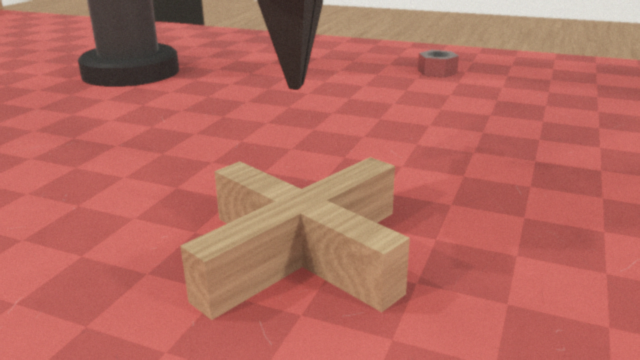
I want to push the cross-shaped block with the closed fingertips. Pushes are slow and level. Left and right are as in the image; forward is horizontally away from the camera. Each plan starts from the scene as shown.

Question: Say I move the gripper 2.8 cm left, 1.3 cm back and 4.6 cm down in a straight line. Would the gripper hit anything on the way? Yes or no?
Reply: Yes

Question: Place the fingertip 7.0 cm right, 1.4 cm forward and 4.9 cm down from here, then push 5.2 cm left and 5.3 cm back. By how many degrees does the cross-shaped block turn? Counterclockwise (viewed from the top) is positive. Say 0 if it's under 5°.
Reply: 0

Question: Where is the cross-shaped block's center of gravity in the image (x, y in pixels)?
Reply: (301, 227)

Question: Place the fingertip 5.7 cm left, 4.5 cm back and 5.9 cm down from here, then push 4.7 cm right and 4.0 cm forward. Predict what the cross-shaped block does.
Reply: It slides, and turns clockwise by about 40° (seen from above).

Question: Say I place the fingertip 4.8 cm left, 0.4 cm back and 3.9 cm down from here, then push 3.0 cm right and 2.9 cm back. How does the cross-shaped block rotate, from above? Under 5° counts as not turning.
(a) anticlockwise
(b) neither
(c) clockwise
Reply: b

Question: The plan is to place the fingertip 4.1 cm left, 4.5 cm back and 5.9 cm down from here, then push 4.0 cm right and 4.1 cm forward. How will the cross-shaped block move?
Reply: It slides, and turns clockwise by about 45° (seen from above).

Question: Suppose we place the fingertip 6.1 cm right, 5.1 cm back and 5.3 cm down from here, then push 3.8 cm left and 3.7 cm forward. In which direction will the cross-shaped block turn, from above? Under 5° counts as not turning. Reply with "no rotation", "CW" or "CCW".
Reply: CCW

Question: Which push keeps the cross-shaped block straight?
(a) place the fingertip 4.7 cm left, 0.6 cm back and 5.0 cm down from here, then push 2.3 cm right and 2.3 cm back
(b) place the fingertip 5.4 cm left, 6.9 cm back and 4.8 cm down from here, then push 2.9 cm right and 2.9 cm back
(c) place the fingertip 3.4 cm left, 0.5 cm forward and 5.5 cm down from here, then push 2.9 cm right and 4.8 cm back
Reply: (a)
